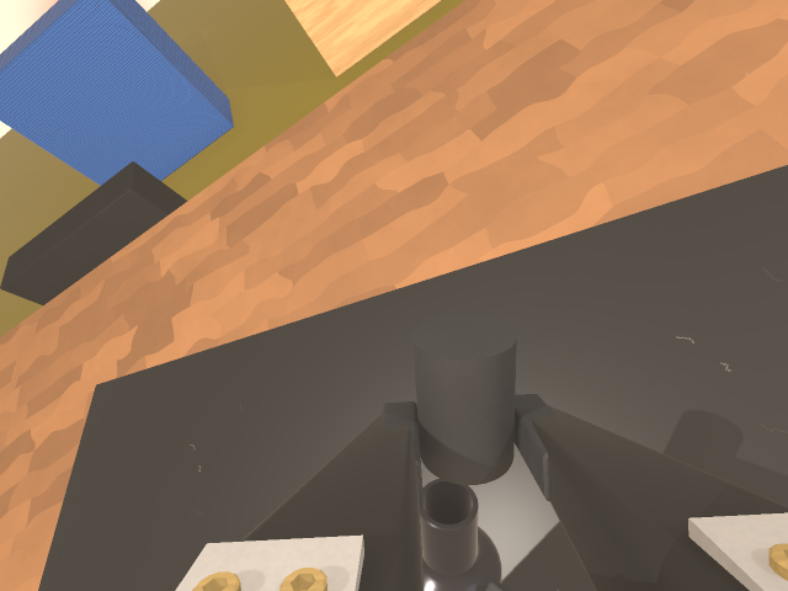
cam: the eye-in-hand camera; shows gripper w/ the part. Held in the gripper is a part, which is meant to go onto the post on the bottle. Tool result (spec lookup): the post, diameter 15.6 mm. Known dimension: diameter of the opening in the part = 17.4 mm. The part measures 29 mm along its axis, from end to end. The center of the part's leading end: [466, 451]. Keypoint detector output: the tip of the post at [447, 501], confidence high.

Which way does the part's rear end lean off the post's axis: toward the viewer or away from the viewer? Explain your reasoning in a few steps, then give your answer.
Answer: If it were straight, the part would be seen about 43° from end-on
It's seen about 50° from end-on
Its rear end leans 50 - 43 = 7° away from the viewer, so its leading end points toward the viewer
Answer: Away
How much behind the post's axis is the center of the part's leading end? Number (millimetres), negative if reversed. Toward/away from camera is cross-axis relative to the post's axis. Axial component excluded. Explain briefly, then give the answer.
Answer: Leading end at [466, 451], post at [447, 501]
Gap along the axis ≈ 21.5 mm
Pushed straight on, it lands at [466, 514]
Its miss has a component of 11.7 px toward the viewer
Scale that way ≈ 3.5 px/mm
Offset = 11.7 / 3.5 = 3.3 mm
Answer: -3.3
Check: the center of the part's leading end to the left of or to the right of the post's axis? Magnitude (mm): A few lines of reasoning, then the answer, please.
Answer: Leading end at [466, 451], post at [447, 501]
Gap along the axis ≈ 21.5 mm
Pushed straight on, it lands at [466, 514]
Its miss has a component of 18.8 px to the right
Scale that way ≈ 4.0 px/mm
Offset = 18.8 / 4.0 = 4.7 mm
Answer: 4.7 mm right
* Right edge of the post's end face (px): [478, 502]
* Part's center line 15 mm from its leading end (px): [464, 395]
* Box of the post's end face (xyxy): [417, 476, 478, 529]
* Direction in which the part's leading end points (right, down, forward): [0.07, 0.94, 0.35]
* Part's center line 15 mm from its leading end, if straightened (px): [465, 400]
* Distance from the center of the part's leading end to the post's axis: 5.8 mm
